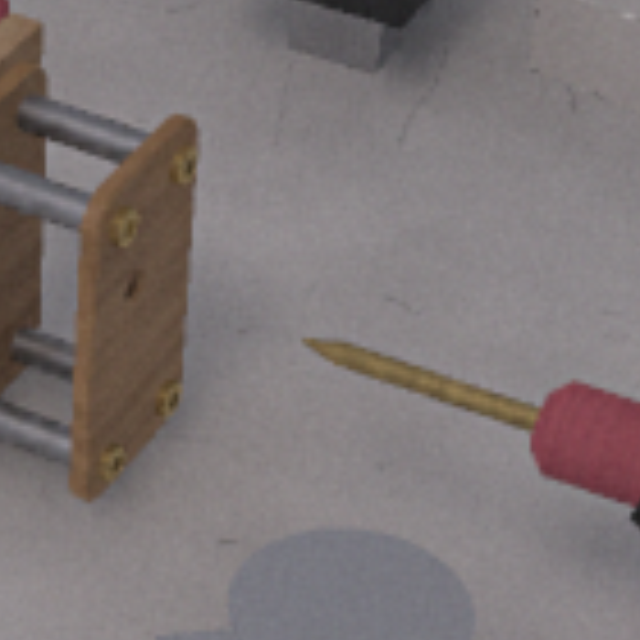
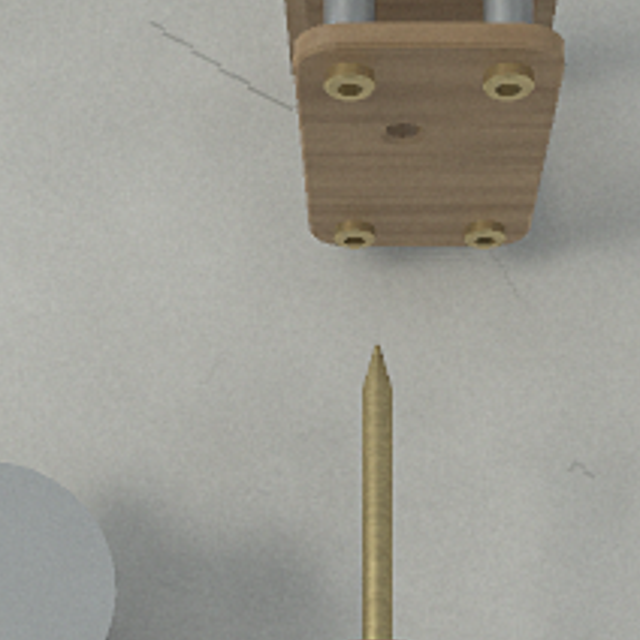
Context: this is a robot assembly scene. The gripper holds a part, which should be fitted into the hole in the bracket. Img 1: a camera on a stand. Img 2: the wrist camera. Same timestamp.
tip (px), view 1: (303, 340)
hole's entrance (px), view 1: (135, 286)
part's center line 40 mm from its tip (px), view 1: (612, 446)
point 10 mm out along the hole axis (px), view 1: (206, 311)
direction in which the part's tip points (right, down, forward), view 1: [-0.87, -0.33, 0.37]
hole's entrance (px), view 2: (403, 134)
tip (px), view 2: (377, 345)
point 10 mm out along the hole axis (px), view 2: (403, 223)
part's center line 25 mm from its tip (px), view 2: (377, 584)
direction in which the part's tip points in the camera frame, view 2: [0.00, -0.99, 0.17]
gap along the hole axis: 24 mm
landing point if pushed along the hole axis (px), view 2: (377, 121)
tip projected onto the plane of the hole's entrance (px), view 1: (126, 277)
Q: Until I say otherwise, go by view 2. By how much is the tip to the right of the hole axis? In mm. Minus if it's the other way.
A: -3
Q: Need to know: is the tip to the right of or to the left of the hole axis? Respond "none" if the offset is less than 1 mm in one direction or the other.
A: left
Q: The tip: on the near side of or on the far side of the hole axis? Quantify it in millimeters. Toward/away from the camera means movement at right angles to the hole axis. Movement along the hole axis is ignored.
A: near side, 3 mm
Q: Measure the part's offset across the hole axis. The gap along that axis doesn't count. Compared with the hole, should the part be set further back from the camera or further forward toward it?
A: Further back
